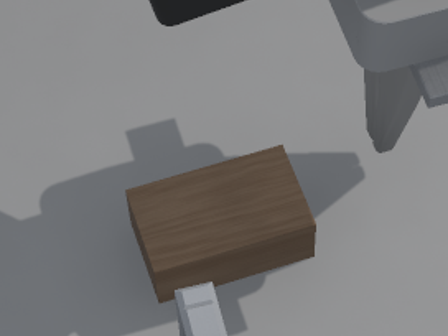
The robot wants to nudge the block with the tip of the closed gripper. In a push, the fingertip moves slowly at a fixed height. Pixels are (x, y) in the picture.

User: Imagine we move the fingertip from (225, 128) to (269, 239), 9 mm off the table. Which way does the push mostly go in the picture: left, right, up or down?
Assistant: down

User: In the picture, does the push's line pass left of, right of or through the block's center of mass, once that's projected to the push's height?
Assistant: Right of it

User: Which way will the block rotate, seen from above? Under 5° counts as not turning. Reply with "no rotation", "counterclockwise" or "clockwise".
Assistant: clockwise
